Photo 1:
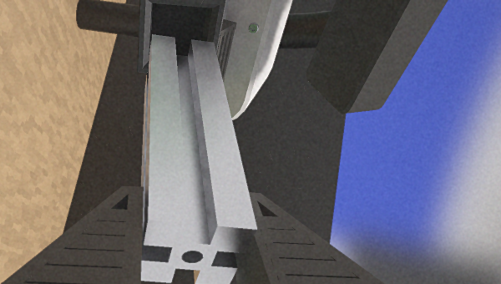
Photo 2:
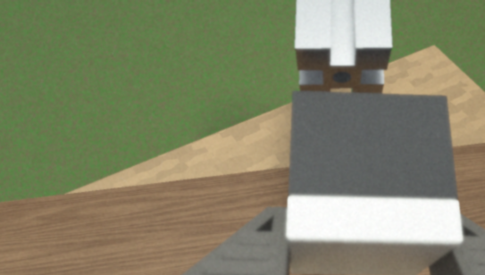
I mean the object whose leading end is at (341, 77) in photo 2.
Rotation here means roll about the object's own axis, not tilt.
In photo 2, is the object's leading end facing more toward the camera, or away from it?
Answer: Toward
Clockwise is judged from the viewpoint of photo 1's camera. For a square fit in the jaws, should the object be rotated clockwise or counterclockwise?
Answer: Counterclockwise
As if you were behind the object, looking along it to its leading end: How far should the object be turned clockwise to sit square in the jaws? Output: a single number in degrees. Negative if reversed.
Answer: -3.6
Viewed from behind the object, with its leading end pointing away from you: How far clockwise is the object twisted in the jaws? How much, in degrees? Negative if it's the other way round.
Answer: 3.6
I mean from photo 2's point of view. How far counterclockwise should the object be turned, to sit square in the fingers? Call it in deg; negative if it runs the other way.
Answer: -3.6
